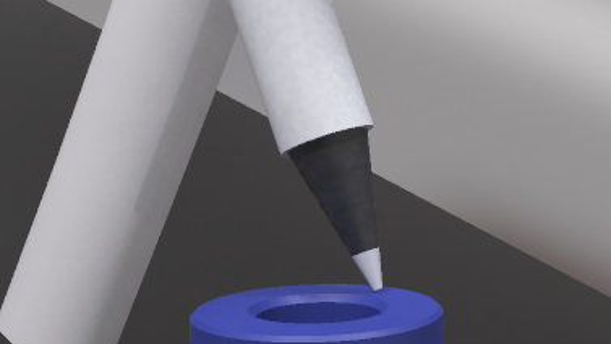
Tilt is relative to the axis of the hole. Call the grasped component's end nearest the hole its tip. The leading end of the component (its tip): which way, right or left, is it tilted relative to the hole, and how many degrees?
Right, 18.0°
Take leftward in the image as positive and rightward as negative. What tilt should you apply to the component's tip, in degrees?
18.0°
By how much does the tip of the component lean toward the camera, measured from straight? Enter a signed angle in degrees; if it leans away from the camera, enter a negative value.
12.0°
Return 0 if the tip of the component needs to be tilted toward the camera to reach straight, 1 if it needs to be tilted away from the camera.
1
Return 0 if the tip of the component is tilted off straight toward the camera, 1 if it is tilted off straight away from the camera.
0
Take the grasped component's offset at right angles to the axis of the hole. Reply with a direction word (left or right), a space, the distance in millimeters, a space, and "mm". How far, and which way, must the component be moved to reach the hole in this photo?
left 5 mm
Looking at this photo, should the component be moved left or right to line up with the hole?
It should be moved left.
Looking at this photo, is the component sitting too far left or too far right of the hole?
It's sitting too far right.
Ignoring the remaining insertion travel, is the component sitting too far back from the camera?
Yes.
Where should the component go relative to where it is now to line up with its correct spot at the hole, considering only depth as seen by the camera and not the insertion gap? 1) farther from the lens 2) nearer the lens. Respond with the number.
2
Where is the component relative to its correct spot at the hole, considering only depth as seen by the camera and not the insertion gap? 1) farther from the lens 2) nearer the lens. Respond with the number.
1
